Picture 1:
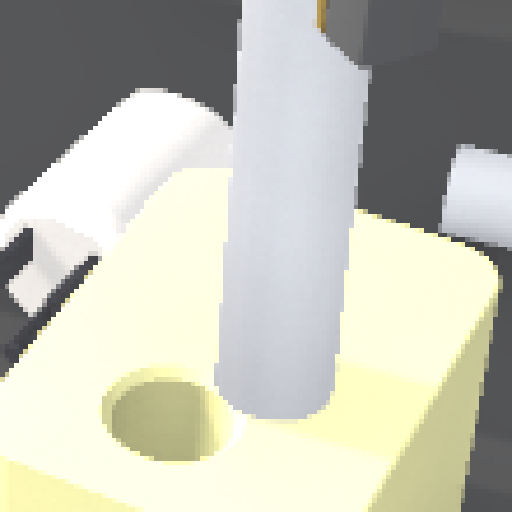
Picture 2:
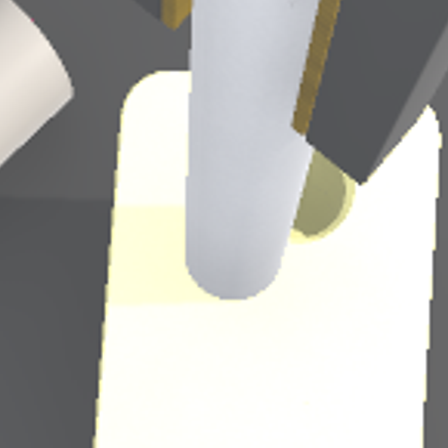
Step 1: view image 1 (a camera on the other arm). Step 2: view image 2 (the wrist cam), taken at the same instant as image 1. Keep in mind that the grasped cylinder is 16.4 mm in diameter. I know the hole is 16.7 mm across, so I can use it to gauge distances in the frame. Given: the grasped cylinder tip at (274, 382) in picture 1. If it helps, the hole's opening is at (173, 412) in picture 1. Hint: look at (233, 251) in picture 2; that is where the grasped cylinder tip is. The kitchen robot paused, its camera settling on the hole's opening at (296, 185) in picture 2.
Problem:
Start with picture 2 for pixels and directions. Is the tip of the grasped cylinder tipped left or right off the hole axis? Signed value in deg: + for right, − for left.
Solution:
-1
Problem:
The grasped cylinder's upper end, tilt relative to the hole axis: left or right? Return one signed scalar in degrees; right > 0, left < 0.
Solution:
1
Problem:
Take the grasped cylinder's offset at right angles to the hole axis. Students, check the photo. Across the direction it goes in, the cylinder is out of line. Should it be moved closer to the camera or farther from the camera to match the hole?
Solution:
Farther
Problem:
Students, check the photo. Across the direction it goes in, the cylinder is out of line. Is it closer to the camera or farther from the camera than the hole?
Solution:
Closer
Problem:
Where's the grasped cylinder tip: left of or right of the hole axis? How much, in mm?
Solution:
Left, 8.4 mm
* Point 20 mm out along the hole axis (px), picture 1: (182, 296)
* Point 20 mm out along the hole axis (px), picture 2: (308, 126)
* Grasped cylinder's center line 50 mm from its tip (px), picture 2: (257, 98)
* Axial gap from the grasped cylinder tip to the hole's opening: 0.3 mm
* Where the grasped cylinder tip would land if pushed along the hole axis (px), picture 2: (233, 252)
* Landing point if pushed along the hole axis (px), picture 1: (274, 384)
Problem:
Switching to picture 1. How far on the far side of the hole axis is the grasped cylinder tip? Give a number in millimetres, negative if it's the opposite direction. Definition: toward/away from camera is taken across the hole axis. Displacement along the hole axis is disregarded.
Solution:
8.0
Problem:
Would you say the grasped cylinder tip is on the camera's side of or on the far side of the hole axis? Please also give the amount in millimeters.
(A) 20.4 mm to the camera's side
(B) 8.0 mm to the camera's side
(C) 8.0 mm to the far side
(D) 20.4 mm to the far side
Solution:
C
